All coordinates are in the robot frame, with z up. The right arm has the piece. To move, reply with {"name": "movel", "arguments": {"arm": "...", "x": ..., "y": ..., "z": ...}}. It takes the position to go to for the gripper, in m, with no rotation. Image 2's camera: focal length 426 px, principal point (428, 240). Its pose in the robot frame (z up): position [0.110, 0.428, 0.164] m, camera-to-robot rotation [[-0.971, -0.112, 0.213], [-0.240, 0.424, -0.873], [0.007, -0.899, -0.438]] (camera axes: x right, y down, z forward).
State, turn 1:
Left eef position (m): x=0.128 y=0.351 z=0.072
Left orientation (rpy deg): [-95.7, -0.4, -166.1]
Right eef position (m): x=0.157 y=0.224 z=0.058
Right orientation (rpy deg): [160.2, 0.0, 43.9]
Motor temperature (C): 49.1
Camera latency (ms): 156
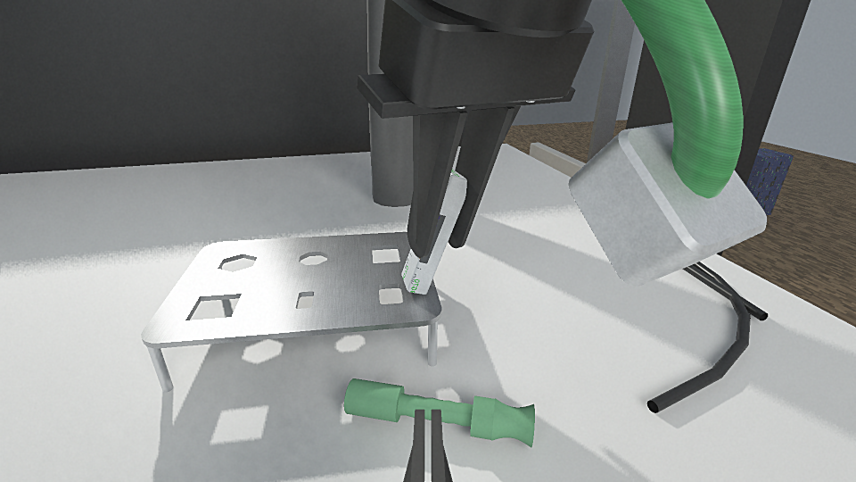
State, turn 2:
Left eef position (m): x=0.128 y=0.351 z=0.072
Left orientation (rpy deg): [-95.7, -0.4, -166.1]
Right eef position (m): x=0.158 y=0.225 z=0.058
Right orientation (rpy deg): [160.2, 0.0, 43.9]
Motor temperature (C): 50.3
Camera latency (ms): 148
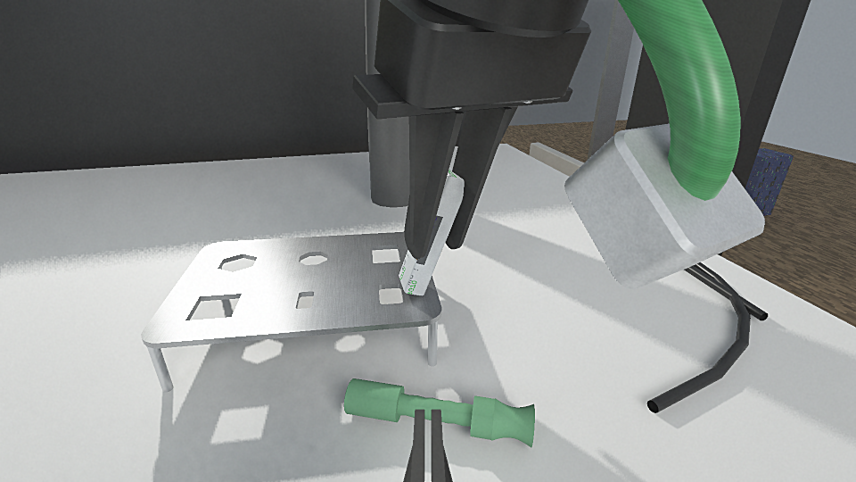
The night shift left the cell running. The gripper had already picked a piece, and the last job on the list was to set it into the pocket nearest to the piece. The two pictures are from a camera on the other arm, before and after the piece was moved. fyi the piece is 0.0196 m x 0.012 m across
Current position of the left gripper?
x=0.128 y=0.351 z=0.072

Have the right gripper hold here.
{"name": "movel", "arguments": {"arm": "right", "x": 0.158, "y": 0.225, "z": 0.058}}
